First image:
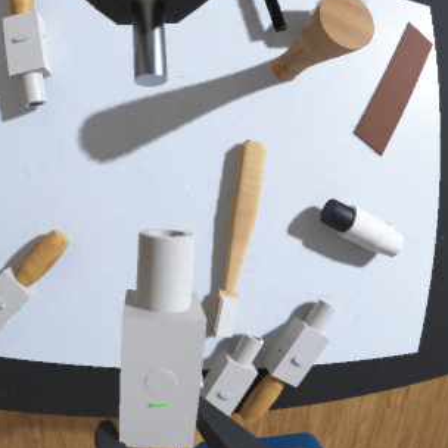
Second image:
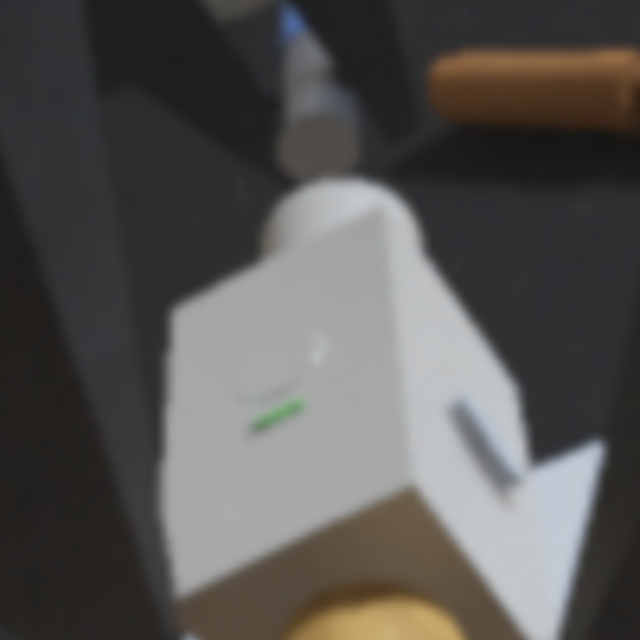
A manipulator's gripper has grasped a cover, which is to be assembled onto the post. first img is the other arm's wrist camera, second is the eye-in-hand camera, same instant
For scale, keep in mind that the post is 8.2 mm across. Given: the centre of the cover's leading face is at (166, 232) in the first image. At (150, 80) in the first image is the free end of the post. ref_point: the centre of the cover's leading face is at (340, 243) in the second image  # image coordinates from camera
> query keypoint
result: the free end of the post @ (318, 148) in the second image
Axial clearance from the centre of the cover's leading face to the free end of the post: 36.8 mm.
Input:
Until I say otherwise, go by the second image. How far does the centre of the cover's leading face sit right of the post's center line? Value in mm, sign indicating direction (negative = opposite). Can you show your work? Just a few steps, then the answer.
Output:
Leading end at (340, 243), post at (318, 148)
Gap along the axis ≈ 36.8 mm
Pushed straight on, it lands at (335, 135)
Its miss has a component of 16.9 px right
Scale that way ≈ 10.12 px/mm
Offset = 16.9 / 10.12 = 1.7 mm
So: +1.7
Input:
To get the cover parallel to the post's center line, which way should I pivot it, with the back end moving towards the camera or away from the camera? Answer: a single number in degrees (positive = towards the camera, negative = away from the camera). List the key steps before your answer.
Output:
Leading end at (340, 243)
50 mm back along its center line: (366, 623)
If it were straight, that would be at (352, 498)
The difference has a component of 132.5 px away from the camera
At about 13.68 px/mm, that's 132.5 / 13.68 = 9.7 mm
Its back end leans asin(9.7 / 50) = 11° that way, so its leading end points towards the camera
So: +11
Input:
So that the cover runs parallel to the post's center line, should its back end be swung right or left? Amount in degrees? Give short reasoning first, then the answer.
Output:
Leading end at (340, 243)
50 mm back along its center line: (366, 623)
If it were straight, that would be at (352, 498)
The difference has a component of 11.9 px right
At about 16.35 px/mm, that's 11.9 / 16.35 = 0.7 mm
Its back end leans asin(0.7 / 50) = 1° that way, so its leading end points left
So: 1° left
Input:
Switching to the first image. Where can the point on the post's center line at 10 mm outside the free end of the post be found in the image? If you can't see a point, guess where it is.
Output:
(152, 119)
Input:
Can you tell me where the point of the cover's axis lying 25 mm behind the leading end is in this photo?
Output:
(161, 335)
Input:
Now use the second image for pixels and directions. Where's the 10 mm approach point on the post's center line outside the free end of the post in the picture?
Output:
(319, 174)
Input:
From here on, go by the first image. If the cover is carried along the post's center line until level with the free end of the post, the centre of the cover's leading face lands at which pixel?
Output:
(159, 79)
